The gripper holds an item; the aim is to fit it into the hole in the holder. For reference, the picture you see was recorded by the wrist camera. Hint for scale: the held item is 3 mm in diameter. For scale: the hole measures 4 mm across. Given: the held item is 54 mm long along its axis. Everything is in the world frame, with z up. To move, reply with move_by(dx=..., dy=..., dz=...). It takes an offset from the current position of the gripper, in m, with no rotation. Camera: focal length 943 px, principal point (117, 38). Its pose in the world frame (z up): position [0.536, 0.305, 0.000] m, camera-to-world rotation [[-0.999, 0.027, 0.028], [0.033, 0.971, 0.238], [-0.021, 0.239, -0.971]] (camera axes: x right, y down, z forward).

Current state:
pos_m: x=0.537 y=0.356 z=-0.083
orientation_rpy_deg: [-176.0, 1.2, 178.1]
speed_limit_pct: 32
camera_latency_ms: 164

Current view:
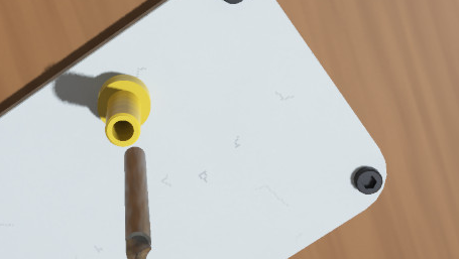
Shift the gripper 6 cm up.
move_by(dx=0.000, dy=0.000, dz=0.060)
